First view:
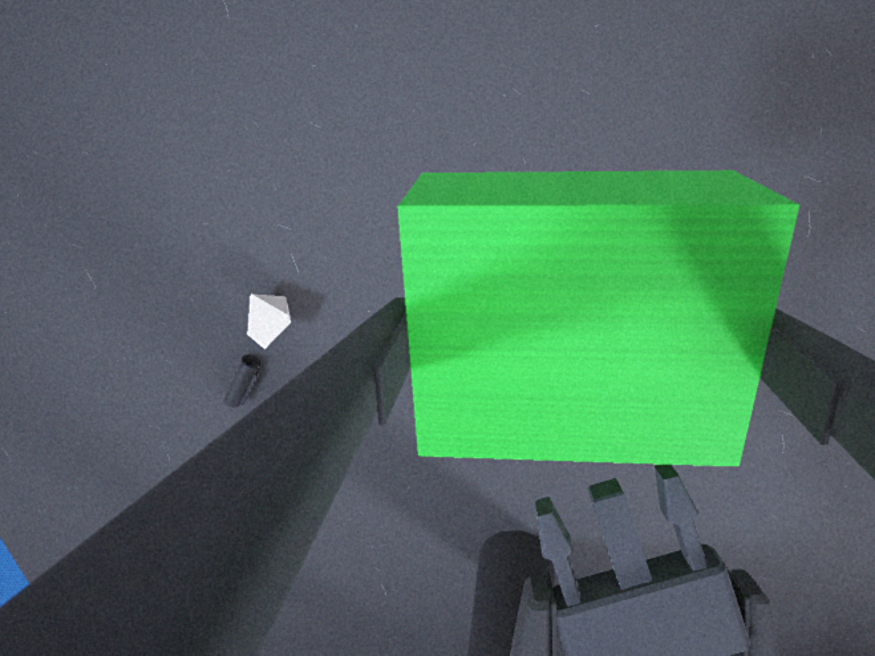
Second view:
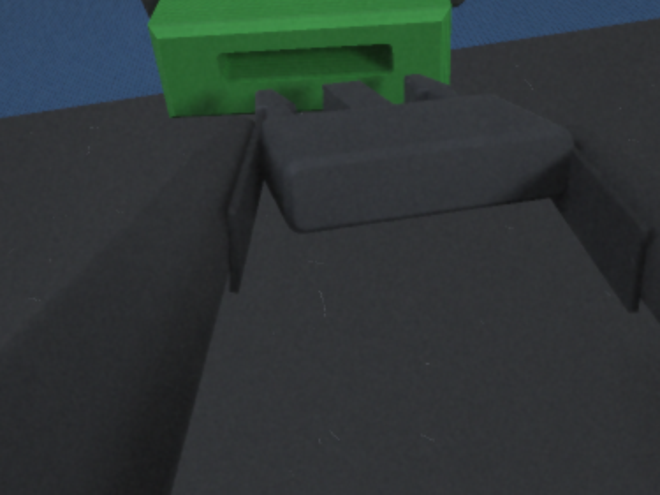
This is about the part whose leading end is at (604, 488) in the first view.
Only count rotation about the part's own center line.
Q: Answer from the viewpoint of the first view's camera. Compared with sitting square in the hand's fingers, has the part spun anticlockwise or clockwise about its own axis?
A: clockwise

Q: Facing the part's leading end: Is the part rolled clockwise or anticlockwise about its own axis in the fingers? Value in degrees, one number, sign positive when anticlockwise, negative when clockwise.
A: -3

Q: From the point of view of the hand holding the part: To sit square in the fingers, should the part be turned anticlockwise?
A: no

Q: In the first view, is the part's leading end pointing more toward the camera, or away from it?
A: toward
